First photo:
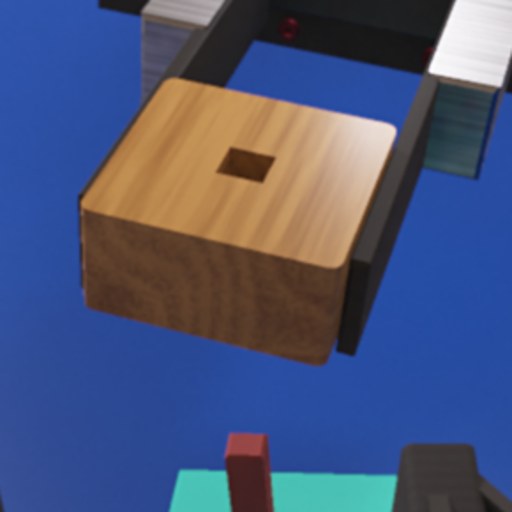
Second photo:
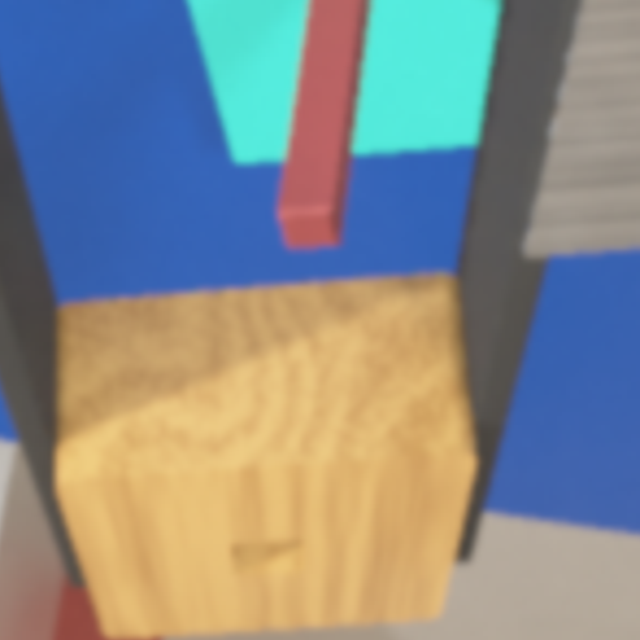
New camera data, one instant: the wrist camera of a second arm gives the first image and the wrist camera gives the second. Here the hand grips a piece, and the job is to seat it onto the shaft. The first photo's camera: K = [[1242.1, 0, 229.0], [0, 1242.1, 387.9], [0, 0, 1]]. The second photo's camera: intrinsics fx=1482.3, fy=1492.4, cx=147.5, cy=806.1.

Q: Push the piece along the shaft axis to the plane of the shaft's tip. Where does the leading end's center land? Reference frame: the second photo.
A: (292,169)
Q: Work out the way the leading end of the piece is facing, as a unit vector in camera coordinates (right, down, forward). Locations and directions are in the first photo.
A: [-0.06, 0.71, 0.70]
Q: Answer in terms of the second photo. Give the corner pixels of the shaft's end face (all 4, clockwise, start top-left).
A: (282,216), (328,213), (334,245), (290,248)
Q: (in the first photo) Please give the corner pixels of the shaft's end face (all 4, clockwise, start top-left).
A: (232,433), (263,434), (260,455), (228,454)
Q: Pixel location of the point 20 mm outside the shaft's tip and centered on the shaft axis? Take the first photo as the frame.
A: (237,356)
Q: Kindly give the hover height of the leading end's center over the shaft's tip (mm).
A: 31.9 mm
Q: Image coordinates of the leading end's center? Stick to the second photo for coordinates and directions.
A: (259,395)
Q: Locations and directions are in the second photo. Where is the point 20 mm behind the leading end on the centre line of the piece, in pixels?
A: (267,555)
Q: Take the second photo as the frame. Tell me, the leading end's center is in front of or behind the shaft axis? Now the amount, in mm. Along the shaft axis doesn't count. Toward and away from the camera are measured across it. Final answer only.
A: in front, 10.4 mm
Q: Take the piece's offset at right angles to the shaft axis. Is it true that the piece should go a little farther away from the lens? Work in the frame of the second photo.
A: Yes
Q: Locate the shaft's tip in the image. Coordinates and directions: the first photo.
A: (246,444)
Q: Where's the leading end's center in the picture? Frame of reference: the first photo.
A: (238,263)
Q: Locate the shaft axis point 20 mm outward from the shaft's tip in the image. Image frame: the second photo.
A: (290,364)
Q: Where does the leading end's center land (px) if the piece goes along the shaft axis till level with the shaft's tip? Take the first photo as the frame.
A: (252,406)
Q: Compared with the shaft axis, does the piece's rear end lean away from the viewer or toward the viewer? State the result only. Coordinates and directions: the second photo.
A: away
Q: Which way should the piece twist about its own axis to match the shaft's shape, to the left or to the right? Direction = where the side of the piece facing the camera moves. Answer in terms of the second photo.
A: left
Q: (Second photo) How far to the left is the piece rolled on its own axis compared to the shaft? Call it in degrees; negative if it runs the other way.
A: -9.8
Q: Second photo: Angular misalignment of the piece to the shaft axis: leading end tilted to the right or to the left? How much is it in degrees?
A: left, 9.8°
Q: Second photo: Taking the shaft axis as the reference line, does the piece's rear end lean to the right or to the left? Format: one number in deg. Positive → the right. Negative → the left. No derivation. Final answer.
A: +9.8
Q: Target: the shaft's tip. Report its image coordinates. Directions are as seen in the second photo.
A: (308,231)
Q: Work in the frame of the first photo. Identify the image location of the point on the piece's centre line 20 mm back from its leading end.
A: (246,166)
